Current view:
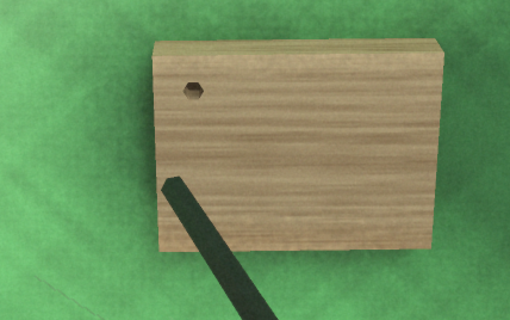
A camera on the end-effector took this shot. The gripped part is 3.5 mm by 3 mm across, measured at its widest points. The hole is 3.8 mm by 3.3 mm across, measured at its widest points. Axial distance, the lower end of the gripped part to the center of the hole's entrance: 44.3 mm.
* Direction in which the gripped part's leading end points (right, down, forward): [-0.37, -0.29, 0.88]
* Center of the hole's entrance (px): (193, 91)
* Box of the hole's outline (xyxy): [183, 82, 203, 99]
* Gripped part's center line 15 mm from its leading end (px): (213, 248)
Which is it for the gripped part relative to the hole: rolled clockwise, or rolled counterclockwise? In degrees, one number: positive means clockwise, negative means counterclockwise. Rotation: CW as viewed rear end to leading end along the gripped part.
0
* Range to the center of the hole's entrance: 16.4 cm
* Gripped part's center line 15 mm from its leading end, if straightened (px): (166, 252)
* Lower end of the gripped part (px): (172, 186)
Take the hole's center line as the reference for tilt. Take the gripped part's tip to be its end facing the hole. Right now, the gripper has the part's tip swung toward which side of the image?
Left
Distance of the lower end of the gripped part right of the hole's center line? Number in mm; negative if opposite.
-2
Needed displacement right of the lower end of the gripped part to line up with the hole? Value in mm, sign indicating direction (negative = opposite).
2
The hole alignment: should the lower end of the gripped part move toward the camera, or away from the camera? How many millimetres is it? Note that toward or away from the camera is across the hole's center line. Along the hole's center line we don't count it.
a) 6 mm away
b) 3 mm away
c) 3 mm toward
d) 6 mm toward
a
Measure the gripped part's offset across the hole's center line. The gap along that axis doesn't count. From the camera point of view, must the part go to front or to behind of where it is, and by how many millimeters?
To behind, 6 mm
